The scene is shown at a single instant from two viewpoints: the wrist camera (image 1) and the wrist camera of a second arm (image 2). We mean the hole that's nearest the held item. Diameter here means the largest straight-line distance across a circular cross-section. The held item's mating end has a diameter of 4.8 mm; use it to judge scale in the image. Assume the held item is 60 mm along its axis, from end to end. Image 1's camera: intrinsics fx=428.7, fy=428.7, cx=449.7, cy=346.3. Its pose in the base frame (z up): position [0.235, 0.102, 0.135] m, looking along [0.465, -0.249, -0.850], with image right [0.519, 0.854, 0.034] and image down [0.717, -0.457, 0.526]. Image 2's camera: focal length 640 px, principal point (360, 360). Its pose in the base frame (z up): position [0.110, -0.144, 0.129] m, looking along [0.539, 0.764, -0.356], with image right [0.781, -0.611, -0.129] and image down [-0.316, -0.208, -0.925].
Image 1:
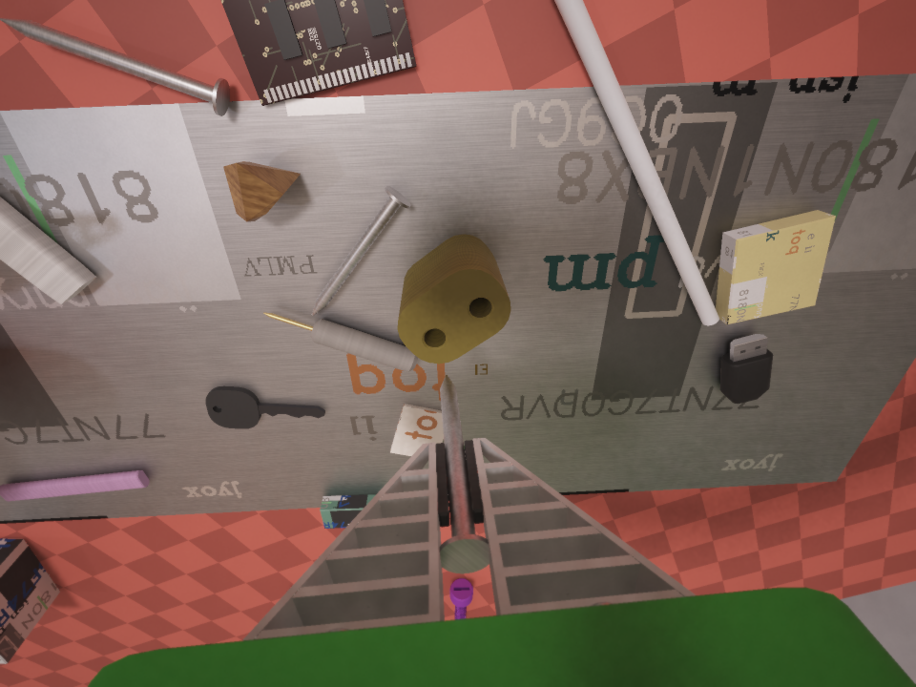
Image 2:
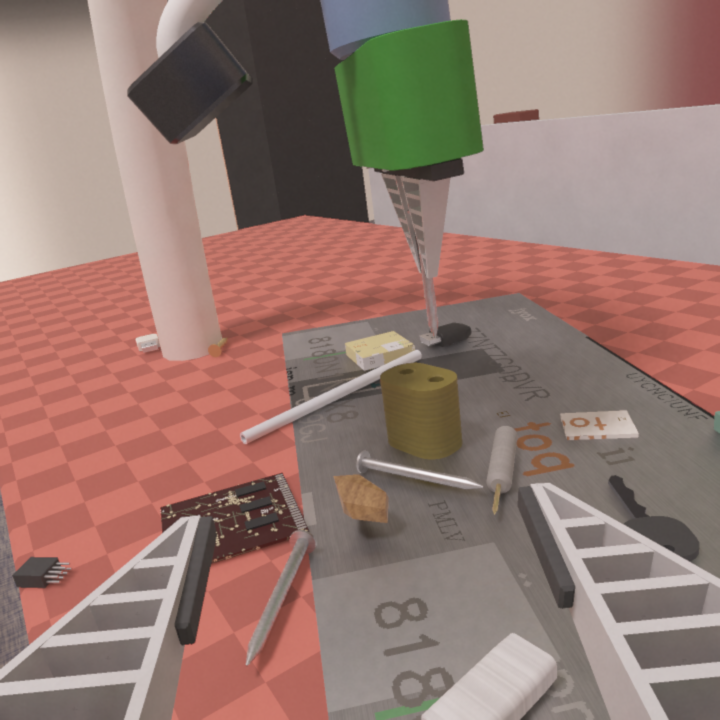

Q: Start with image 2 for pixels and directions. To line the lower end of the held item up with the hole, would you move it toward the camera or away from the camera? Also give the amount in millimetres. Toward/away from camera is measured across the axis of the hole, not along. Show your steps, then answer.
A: Image 2: tip at (435, 338), hole at (436, 378)
Image 1: tip at (446, 375), hole at (434, 339)
Let g be the gap along the axis, d the offset away from image 2's camera, and s the offset to the right in image 2
s ≈ 1.3 mm
In image 2 it looks 18.7 mm out along the axis: 0.92 g + 0.4 d = 18.7
In image 1 it looks 3.5 mm across the axis (right is positive): 0.98 d - 0.18 s = 3.5
Solving: g = 18.7 mm, d = 3.8 mm
Answer: toward, 3.8 mm
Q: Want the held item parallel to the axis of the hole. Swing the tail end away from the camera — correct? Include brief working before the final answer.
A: Tip at (435, 338)
20 mm back along its center line: (430, 297)
If it were straight, that would be at (431, 297)
The difference has a component of 0.3 px away from the camera
At about 0.61 px/mm, that's 0.3 / 0.61 = 0.5 mm
Its tail end leans asin(0.5 / 20) = 1° that way, so its tip points toward the camera
Answer: no
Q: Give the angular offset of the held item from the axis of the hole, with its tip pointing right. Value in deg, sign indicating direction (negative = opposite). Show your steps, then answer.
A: Tip at (435, 338)
20 mm back along its center line: (430, 297)
If it were straight, that would be at (431, 297)
The difference has a component of 1.3 px left
At about 2.21 px/mm, that's 1.3 / 2.21 = 0.6 mm
Its tail end leans asin(0.6 / 20) = 2° that way, so its tip points right
Answer: 2
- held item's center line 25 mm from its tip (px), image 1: (452, 430)
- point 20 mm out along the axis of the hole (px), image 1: (435, 373)
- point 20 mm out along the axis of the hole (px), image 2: (432, 338)
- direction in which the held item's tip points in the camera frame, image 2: [0.16, 0.93, 0.33]
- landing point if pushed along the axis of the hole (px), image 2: (438, 374)
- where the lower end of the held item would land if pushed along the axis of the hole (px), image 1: (445, 344)
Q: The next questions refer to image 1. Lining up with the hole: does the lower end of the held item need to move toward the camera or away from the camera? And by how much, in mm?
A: toward, 2.1 mm
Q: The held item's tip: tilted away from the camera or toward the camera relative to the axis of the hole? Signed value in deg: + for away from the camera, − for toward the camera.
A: 1
